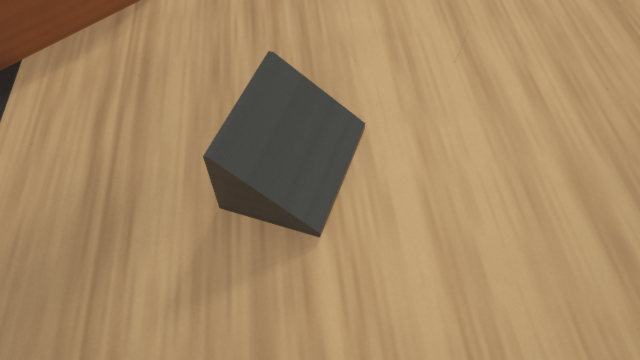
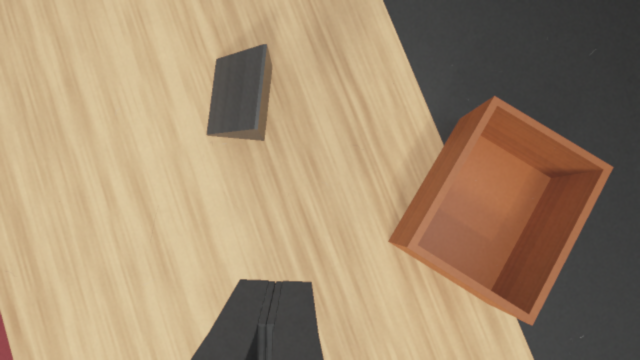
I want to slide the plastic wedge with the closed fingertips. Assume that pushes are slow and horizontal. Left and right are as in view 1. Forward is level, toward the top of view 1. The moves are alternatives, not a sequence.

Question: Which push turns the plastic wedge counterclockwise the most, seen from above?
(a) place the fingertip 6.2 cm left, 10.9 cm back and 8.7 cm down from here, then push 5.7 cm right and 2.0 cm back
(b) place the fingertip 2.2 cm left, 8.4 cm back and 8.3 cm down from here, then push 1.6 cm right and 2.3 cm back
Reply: (a)

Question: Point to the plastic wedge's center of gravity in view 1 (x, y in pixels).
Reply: (280, 145)
